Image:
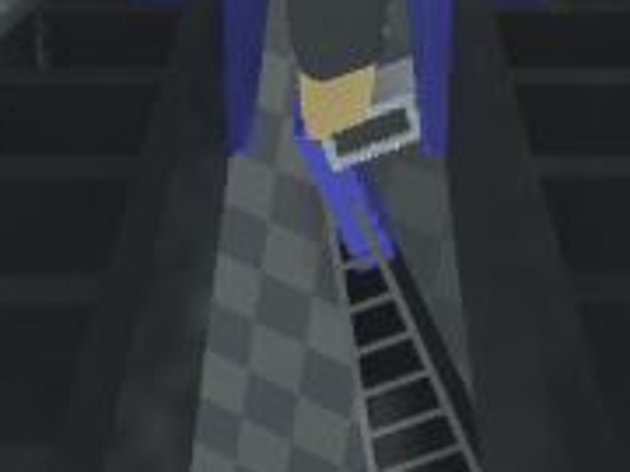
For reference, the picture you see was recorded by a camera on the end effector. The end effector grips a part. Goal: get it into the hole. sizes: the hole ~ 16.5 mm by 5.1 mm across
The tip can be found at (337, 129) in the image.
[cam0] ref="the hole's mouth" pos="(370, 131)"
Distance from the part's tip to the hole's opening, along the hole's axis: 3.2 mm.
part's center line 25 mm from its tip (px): (337, 104)
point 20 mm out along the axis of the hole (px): (363, 156)
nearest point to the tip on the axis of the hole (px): (369, 135)
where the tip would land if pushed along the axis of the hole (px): (338, 125)
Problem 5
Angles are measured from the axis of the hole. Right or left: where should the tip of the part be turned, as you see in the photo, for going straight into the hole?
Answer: right
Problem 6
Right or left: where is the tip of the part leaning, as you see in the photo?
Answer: left
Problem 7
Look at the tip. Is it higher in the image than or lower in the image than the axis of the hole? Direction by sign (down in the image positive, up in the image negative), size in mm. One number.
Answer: -1
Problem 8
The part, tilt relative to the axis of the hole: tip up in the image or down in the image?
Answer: down
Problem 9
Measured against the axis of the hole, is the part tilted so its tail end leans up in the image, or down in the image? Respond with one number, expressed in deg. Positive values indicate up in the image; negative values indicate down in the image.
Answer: 24
